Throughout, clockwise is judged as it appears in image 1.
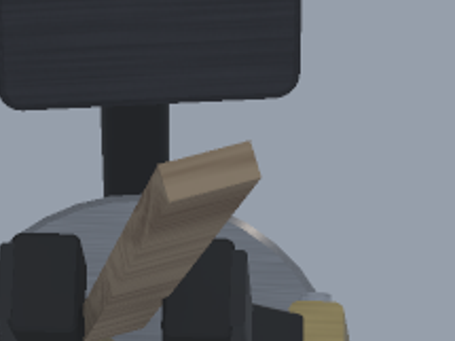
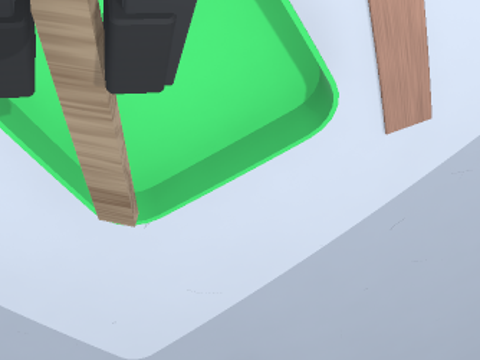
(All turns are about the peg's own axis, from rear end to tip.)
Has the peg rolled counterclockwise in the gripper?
yes

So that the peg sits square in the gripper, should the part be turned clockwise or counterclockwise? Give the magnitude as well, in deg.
19 deg clockwise
